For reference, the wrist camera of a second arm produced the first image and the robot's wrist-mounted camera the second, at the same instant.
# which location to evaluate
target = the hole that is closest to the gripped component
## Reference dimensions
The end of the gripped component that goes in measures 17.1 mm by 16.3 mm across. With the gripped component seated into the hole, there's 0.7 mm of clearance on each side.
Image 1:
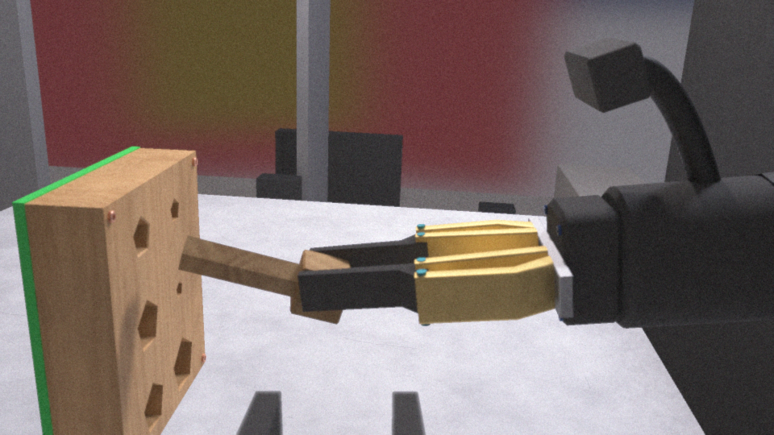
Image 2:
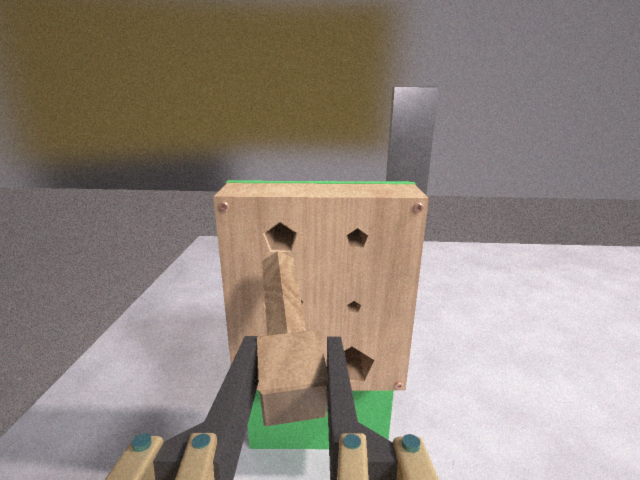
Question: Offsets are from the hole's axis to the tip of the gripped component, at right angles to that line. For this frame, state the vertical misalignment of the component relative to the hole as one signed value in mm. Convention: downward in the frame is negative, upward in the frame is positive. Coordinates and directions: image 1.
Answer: -6 mm

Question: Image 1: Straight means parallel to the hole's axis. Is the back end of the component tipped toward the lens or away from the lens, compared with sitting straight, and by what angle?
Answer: Away from the lens, 15°

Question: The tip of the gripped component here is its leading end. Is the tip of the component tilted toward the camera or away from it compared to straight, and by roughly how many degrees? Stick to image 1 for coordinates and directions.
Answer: Toward the camera, 15°

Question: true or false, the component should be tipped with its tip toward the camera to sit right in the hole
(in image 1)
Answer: false

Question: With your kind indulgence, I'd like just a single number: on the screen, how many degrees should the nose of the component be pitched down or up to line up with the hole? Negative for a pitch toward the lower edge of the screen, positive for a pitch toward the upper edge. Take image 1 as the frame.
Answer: -12°

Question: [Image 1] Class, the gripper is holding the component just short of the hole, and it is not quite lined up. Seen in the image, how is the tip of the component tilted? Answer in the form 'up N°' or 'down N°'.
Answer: up 12°

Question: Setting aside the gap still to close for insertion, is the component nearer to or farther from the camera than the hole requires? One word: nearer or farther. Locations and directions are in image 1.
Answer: farther
